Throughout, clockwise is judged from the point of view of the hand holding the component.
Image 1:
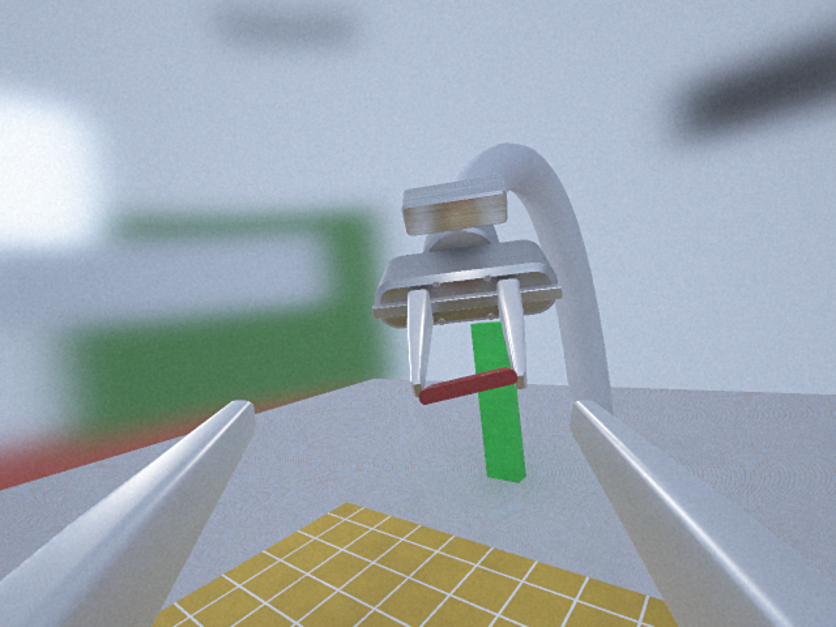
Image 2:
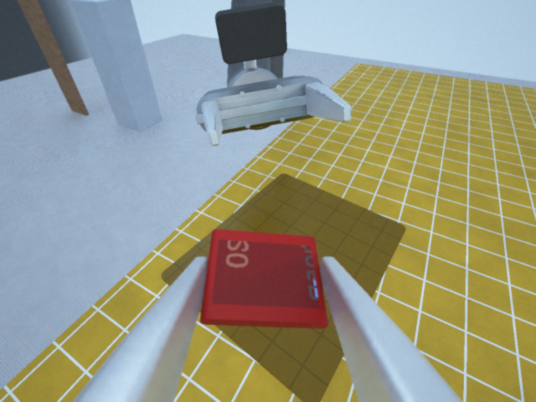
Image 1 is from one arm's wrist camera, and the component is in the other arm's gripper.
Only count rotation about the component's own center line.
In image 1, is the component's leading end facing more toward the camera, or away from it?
Toward
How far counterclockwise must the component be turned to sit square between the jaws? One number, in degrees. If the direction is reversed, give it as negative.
9
